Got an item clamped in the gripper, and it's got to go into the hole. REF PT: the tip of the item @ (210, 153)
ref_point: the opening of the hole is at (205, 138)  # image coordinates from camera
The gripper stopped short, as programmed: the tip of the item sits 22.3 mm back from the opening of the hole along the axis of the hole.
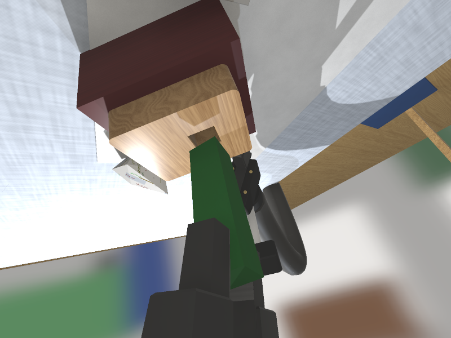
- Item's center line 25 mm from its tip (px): (214, 175)
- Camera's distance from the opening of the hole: 18.1 cm
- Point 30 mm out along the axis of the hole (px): (213, 167)
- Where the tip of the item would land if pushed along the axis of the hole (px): (203, 131)
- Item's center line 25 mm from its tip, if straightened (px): (218, 180)
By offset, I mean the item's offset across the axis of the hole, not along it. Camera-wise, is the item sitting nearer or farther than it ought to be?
nearer
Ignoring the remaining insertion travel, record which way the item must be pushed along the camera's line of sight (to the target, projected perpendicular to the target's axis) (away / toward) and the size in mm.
Away, 10.4 mm
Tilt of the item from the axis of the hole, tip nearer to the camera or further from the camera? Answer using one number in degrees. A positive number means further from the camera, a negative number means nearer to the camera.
+19
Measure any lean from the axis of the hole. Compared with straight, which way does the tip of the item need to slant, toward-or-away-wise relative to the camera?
Toward the camera
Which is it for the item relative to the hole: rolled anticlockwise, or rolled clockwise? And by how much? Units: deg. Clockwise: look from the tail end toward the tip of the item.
11° anticlockwise
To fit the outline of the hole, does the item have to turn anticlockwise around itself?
No
